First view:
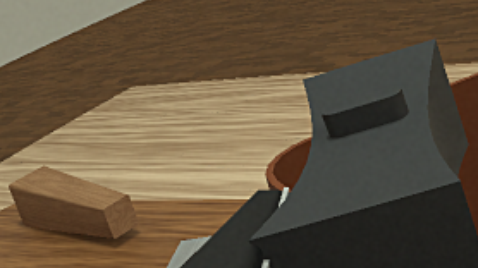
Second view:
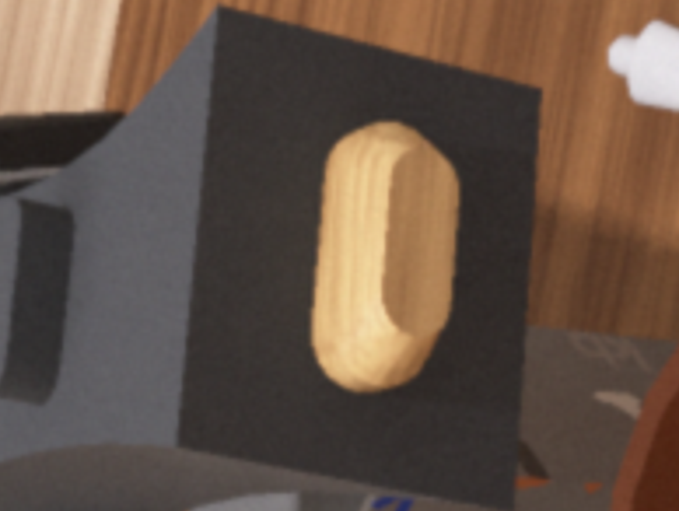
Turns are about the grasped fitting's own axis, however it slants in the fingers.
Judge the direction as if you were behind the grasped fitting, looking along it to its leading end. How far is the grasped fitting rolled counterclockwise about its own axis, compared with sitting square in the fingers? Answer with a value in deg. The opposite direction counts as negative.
17.8
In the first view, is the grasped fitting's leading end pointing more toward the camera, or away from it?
Away
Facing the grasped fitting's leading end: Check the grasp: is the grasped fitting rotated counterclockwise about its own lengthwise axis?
No
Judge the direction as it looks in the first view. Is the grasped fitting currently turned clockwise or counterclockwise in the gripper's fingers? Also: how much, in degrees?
17.8° counterclockwise
